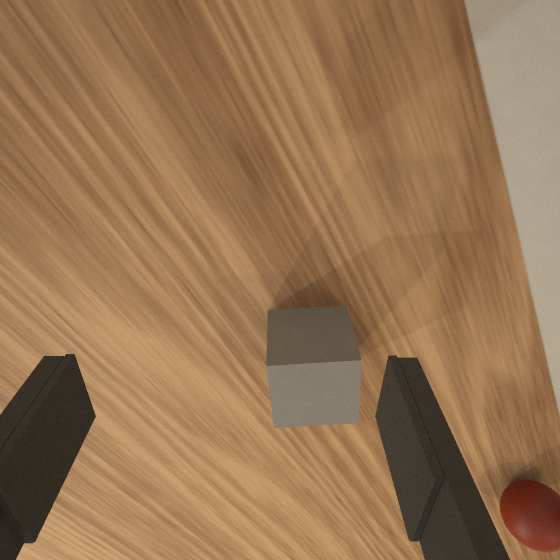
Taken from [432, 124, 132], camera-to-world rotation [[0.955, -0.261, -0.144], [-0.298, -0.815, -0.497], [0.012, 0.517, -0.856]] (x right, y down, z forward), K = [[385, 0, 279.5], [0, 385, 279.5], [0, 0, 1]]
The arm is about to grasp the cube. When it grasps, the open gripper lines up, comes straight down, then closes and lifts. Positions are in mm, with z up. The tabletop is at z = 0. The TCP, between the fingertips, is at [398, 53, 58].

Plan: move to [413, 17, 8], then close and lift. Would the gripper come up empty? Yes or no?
No

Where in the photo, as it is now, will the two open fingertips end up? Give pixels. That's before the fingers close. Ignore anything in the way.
[214, 345] and [402, 346]

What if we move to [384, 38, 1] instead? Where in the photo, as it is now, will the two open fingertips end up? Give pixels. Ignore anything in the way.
[133, 313] and [321, 314]

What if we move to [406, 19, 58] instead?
[168, 455] and [423, 454]

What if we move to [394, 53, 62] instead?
[65, 401] and [368, 401]

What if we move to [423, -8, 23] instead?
[255, 407] and [444, 408]

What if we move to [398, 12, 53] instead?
[159, 458] and [397, 458]

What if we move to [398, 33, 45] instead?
[137, 397] and [381, 397]

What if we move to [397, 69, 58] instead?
[46, 343] and [364, 344]
